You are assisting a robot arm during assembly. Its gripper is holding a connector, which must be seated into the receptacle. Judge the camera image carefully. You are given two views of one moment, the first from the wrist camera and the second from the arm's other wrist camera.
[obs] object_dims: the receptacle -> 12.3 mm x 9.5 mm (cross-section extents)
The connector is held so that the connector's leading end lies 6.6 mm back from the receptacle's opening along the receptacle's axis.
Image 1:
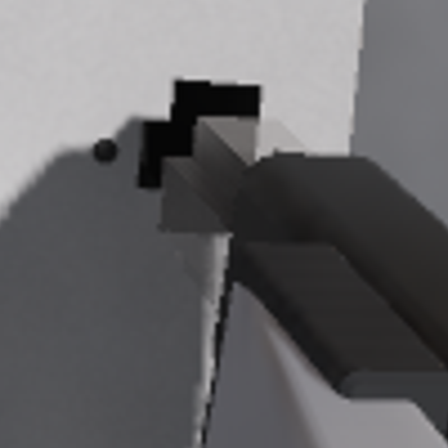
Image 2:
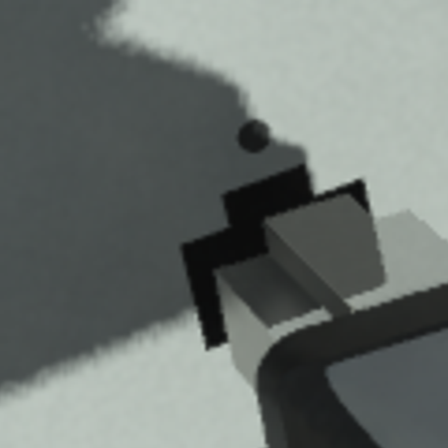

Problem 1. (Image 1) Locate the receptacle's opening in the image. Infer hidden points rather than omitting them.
[211, 158]

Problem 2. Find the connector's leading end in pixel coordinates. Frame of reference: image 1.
[226, 189]

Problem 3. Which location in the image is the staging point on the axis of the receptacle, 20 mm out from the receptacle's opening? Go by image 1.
[267, 218]

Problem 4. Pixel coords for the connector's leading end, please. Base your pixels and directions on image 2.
[317, 287]

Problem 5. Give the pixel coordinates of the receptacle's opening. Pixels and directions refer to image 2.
[284, 264]

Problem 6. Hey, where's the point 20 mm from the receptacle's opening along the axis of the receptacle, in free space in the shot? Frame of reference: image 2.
[445, 323]

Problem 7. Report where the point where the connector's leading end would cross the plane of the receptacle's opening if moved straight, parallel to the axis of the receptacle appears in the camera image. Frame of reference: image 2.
[270, 269]

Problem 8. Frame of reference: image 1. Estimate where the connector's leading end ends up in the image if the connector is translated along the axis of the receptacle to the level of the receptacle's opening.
[209, 170]

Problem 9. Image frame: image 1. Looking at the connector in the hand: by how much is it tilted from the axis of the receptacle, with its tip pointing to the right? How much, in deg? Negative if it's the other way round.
-9

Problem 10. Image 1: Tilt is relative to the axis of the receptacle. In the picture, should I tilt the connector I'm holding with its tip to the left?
No

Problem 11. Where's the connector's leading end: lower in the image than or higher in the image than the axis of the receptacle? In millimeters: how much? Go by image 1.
Lower, 0.9 mm

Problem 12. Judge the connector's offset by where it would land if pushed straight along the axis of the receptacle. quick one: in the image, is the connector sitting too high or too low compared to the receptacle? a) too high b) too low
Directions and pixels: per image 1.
b

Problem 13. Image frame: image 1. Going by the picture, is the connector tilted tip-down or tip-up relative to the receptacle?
tip-up

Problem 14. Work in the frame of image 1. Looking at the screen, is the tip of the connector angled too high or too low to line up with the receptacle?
Too high

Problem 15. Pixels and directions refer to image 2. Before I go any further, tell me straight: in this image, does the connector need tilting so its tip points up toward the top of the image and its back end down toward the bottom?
No

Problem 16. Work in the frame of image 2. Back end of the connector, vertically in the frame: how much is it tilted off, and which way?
12°, down

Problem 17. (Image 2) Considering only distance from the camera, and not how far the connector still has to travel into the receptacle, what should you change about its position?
Move it farther from the camera

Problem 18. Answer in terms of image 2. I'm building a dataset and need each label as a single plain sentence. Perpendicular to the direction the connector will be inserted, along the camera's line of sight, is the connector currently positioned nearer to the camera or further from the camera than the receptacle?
It is positioned nearer to the camera.
